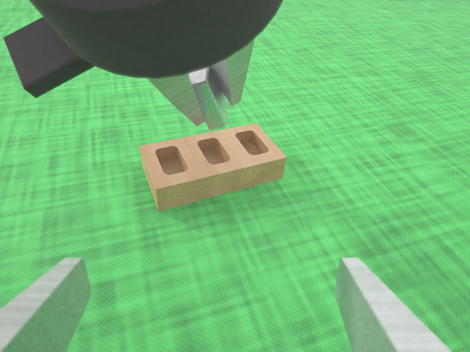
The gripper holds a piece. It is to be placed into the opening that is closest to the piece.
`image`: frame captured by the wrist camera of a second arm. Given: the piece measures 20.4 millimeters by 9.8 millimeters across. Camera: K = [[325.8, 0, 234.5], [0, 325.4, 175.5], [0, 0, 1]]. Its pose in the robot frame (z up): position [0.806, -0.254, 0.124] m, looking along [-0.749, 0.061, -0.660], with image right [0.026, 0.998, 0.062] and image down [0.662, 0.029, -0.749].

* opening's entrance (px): [213, 150]
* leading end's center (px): [218, 116]
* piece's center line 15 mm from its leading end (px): [208, 93]
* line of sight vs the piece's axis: 53°
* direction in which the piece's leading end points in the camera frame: [0.30, 0.60, 0.74]
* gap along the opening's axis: 19.6 mm
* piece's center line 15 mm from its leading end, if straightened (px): [219, 89]
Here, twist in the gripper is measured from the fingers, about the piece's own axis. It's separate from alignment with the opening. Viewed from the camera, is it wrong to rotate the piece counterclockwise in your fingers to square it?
No
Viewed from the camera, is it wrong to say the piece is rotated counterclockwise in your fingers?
Yes
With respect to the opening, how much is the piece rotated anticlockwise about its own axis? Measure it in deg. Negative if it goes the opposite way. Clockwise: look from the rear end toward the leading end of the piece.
-26
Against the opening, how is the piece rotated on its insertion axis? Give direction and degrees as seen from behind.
Clockwise 26°
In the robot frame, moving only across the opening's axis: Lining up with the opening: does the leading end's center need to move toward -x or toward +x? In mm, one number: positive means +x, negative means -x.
+4.0
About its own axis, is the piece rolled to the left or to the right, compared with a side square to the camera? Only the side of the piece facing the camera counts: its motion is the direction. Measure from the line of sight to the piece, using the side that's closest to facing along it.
left
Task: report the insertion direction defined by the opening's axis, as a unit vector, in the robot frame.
[0.00, 0.00, -1.00]
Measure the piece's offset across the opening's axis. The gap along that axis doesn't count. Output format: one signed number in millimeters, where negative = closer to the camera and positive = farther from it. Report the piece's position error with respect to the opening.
4.0
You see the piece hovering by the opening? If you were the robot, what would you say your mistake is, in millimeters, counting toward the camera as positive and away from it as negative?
-4.0 mm
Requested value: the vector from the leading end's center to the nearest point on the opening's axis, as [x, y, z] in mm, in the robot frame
[4.0, -2.4, 0.0]
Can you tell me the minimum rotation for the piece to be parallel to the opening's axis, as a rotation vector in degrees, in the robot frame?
[-21, -9, 0]
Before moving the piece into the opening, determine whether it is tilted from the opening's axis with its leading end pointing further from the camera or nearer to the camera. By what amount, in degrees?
9° further
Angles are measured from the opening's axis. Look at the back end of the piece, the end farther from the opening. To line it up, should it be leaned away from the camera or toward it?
Away
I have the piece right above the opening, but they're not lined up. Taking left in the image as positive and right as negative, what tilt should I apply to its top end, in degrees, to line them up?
-21°
